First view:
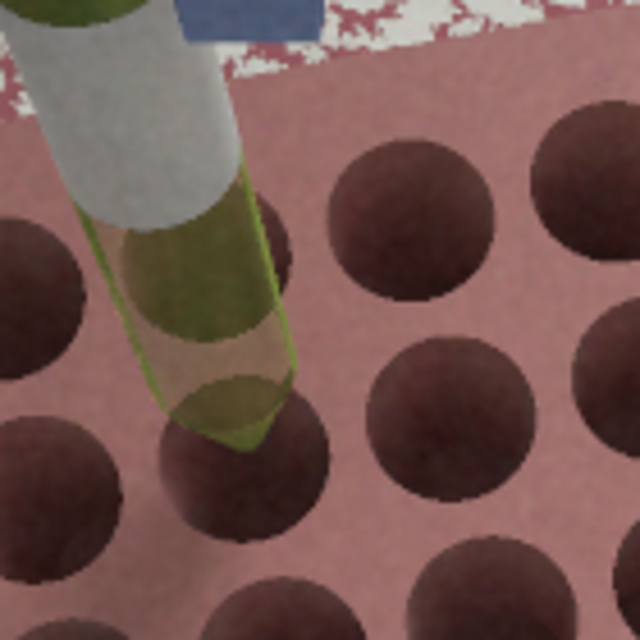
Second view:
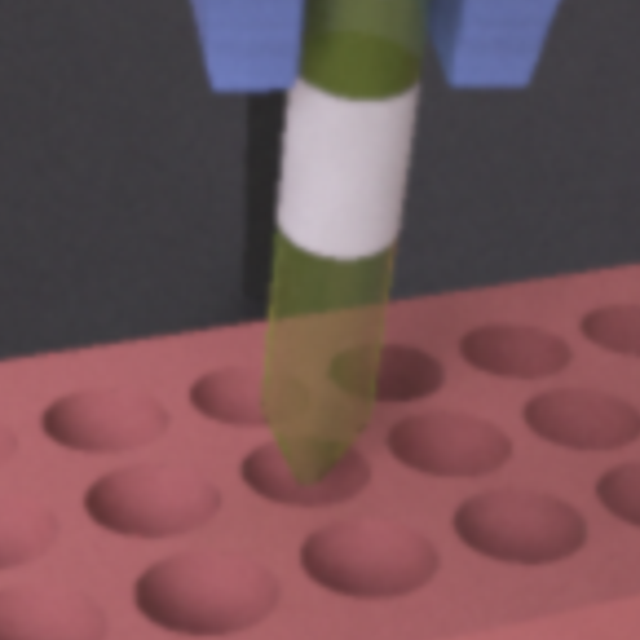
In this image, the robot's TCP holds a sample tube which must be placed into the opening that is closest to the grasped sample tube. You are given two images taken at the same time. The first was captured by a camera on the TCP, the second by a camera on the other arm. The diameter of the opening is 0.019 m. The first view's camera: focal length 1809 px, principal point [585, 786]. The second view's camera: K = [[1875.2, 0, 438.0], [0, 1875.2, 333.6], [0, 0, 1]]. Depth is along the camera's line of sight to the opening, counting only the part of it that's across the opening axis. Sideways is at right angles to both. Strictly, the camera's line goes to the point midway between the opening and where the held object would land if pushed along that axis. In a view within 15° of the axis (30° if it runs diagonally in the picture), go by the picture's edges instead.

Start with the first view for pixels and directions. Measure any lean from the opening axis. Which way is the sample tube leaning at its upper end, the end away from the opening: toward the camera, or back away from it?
Back away from it

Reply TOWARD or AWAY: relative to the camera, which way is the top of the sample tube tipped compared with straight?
AWAY

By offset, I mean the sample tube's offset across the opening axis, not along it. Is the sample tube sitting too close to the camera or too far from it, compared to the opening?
Too far

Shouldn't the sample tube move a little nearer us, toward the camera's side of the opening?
Yes

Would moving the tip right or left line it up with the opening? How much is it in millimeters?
1.4 mm left
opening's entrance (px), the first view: [244, 458]
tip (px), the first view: [245, 435]
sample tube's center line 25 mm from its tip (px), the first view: [200, 303]
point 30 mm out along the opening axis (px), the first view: [188, 367]
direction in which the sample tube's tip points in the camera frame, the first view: [0.00, 0.33, 0.94]
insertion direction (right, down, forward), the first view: [-0.01, 0.10, 0.99]
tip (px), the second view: [308, 476]
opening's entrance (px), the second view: [306, 470]
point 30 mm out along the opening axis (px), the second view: [313, 286]
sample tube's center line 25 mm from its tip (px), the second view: [323, 347]
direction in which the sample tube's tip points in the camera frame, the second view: [-0.13, 0.75, 0.65]
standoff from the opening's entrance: 0.6 mm
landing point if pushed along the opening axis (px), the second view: [308, 479]
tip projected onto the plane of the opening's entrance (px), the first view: [246, 437]

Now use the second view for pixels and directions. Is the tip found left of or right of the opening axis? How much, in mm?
0.3 mm right
